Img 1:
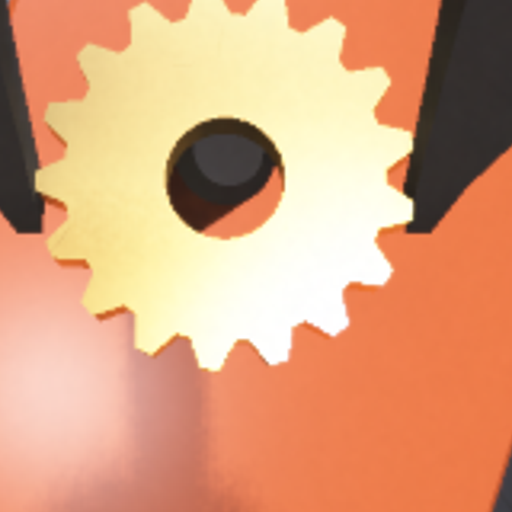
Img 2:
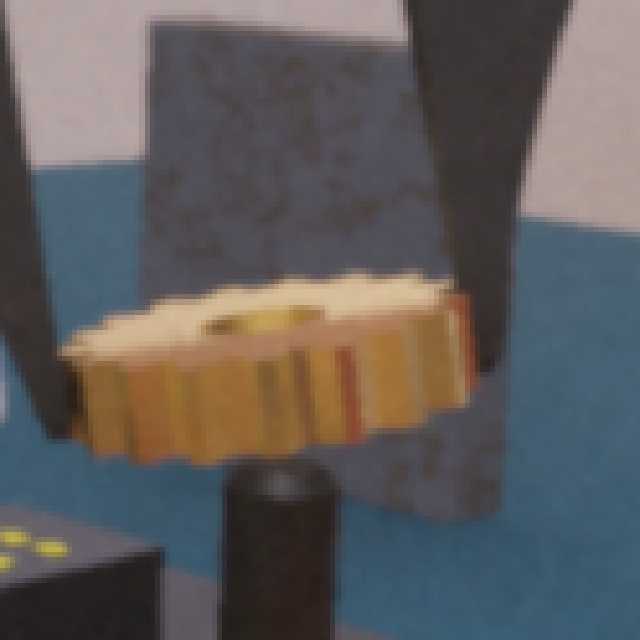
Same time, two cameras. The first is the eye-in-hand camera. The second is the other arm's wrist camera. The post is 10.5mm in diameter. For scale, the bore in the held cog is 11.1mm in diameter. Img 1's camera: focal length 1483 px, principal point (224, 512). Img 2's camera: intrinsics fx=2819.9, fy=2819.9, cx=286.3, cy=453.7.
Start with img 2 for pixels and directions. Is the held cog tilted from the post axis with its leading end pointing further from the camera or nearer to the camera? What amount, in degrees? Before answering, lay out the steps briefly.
If it were straight, the held cog would be seen about 78° from end-on
It's seen about 78° from end-on
Its tail end leans 78 - 78 = 0°
=> 0°
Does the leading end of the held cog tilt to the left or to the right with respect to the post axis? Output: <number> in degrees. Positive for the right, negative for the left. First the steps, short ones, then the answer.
Leading end at (275, 410)
10 mm back along its center line: (258, 296)
If it were straight, that would be at (280, 295)
The difference has a component of 21.3 px to the left
At about 11.8 px/mm, that's 21.3 / 11.8 = 1.8 mm
Its tail end leans asin(1.8 / 10) = 10° that way, so its leading end points to the right
=> 10
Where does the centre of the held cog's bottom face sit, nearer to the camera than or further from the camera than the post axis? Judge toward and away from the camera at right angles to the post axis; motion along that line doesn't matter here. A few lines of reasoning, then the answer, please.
Img 2: leading end at (275, 410), post at (283, 464)
Img 1: leading end at (225, 191), post at (228, 149)
Let g be the gap along the axis, d the offset away from img 2's camera, and s the offset to the right in img 2
s ≈ -0.9 mm
In img 2 it looks 4.5 mm out along the axis: 0.97 g + 0.23 d = 4.5
In img 1 it looks 2.7 mm across the axis (down is positive): -0.67 d + 0.75 s = 2.7
Solving: g = 5.8 mm, d = -5.0 mm
=> Nearer
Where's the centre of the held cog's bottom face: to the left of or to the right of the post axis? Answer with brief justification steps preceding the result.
Leading end at (275, 410), post at (283, 464)
Gap along the axis ≈ 5.9 mm
Pushed straight on, it lands at (272, 477)
Its miss has a component of 10.4 px to the left
Scale that way ≈ 11.51 px/mm
Offset = 10.4 / 11.51 = 0.9 mm
=> Left
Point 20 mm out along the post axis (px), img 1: (270, 112)
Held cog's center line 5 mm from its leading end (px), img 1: (225, 183)
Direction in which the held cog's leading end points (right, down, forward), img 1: [0.00, -0.06, 1.00]
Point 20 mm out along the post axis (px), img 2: (293, 238)
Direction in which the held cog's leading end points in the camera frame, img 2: [0.14, 0.96, 0.23]
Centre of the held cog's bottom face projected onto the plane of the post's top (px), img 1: (214, 199)
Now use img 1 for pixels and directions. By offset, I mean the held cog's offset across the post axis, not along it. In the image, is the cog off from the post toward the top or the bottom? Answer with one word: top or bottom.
bottom
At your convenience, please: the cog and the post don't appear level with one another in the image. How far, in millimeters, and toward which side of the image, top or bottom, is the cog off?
Toward the bottom, 5.0 mm
